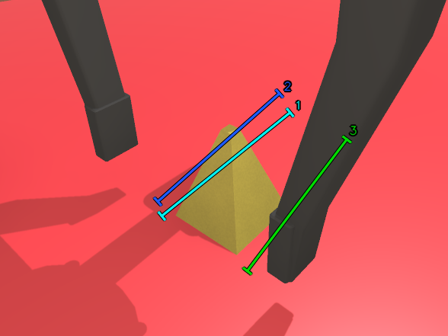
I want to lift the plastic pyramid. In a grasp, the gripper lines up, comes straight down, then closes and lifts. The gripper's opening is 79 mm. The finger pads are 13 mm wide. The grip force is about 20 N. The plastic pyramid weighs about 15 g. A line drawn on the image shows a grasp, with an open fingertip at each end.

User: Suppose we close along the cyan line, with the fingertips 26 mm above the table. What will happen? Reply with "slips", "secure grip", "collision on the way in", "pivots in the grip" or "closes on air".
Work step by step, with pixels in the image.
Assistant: Open fingertips: (161, 215) and (290, 112)
Way in: clear.
The fingers overlap it by 14 mm from their tips.
Width at the pads: 13 mm
Once gripped, the pads press on it about 20° from head-on.
Weight: about 15 g
Center of mass: (231, 189), 0 mm horizontally from the middle of where it's gripped
The pads can hold that.
Answer: secure grip
